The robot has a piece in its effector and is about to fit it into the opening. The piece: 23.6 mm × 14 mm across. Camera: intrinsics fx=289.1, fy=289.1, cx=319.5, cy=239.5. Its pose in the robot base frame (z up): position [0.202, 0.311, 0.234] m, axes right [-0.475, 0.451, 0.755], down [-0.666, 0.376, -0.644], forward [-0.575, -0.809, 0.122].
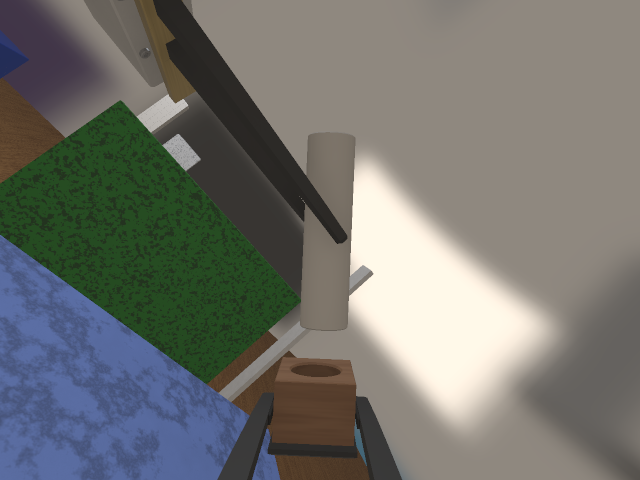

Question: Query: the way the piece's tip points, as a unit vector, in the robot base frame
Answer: [-0.64, 0.36, -0.68]
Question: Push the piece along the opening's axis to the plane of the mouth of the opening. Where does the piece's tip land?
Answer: [321, 368]
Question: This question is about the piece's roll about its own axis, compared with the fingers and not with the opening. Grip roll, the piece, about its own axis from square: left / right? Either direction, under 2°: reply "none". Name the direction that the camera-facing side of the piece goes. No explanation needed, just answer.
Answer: left
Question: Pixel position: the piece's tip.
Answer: [323, 326]
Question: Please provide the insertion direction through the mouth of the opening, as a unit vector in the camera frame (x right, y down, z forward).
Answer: [-0.04, 1.00, -0.01]
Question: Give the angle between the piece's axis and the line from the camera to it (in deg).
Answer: 74°
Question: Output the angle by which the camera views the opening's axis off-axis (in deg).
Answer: 66°
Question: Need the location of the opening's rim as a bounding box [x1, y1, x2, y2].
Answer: [291, 362, 340, 376]
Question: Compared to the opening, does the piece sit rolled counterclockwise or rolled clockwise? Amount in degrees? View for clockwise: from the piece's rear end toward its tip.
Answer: 0°
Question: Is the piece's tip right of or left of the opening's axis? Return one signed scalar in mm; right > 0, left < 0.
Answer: 3
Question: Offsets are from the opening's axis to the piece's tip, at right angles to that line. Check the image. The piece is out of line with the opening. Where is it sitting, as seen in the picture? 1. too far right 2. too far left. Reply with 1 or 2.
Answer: 1
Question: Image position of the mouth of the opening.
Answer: [316, 369]
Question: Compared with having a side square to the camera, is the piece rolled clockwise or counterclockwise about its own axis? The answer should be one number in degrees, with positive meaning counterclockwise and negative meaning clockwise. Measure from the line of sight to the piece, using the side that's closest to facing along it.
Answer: 1
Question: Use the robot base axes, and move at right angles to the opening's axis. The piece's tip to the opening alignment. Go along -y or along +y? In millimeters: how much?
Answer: -y, 1 mm
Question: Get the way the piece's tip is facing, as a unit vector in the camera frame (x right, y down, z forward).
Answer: [-0.04, 1.00, 0.00]
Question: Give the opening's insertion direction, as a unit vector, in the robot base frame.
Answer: [-0.64, 0.36, -0.68]
